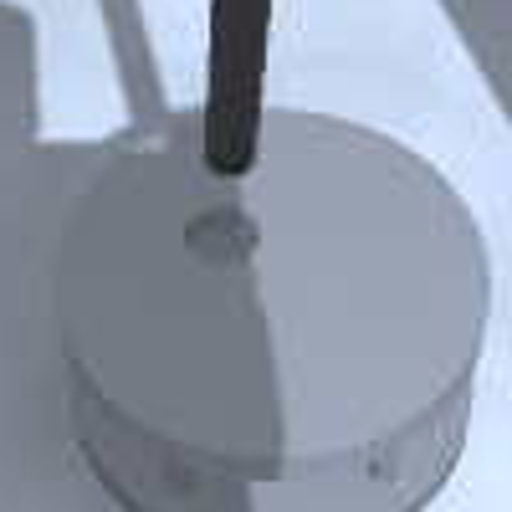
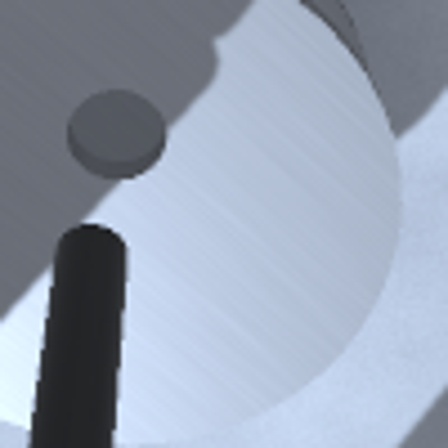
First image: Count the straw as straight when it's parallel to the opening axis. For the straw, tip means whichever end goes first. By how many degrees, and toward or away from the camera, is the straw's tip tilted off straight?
5 degrees, away from the camera.
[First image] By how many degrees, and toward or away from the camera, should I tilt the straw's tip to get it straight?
5 degrees, toward the camera.
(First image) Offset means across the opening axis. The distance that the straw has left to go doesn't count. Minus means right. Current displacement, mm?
-1.8 mm
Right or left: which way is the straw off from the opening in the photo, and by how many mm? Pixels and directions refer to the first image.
Right, 1.8 mm
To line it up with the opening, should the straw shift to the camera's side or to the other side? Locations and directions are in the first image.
the other side
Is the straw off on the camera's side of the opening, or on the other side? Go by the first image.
the camera's side
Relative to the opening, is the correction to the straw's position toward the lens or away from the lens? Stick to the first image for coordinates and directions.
Away from the lens
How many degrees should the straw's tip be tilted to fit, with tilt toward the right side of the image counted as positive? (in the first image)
3°
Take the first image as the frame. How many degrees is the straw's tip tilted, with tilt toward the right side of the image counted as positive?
-3°
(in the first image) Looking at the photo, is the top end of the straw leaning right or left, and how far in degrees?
Right, 3°
